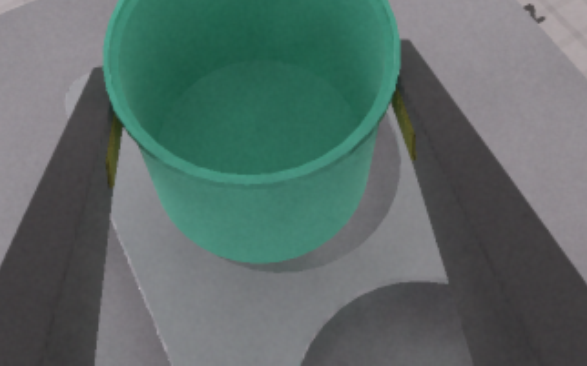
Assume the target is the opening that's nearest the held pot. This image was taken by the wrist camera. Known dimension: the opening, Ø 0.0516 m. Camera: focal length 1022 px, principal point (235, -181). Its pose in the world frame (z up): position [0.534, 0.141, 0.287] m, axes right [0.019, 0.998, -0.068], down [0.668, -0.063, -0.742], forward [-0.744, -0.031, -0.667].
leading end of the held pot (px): (260, 153)
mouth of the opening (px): (280, 154)
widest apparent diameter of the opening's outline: 238 px
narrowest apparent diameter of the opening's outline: 217 px
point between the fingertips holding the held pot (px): (252, 61)
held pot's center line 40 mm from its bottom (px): (250, 44)
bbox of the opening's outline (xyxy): [162, 55, 400, 272]
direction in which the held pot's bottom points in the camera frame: [0.06, 0.71, 0.70]
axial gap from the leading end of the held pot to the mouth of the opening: 13 mm
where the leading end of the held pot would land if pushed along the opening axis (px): (263, 185)
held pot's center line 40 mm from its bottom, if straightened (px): (248, 35)
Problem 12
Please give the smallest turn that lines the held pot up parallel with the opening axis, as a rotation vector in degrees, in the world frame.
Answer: [0, -3, 0]
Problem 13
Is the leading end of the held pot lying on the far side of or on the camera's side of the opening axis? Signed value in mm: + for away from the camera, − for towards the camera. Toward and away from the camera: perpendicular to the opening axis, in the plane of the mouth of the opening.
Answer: -7
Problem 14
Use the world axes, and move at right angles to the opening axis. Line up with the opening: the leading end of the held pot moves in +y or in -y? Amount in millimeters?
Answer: +y, 4 mm
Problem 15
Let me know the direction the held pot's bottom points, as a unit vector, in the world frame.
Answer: [-0.05, -0.01, -1.00]
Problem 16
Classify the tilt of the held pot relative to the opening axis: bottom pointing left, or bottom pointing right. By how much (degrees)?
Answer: 0°
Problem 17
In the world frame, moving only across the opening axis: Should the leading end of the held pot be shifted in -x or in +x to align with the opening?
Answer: -x
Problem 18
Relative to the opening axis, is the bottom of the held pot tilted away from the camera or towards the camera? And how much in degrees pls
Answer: away, 3°
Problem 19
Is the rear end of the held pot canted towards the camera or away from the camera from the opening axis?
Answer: towards
